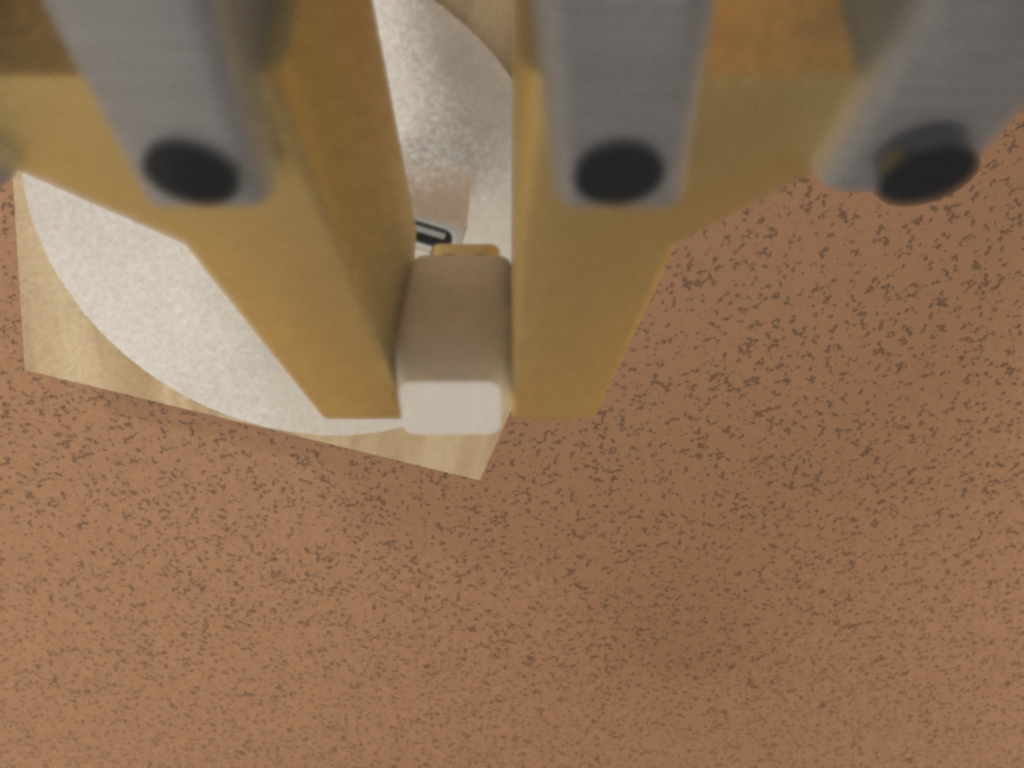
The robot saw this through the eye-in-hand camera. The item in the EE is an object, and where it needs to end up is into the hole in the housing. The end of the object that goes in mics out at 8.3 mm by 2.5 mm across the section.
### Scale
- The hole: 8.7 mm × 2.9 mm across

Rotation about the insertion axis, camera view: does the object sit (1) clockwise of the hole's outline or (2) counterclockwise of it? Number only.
2
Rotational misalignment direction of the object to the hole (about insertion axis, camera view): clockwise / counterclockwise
counterclockwise
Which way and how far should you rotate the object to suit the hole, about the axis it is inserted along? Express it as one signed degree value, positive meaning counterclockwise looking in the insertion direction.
-19°
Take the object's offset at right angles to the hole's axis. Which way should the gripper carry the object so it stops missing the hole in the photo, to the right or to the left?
It should carry it to the left.
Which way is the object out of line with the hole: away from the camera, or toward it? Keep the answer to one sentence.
It is out of line toward the camera.
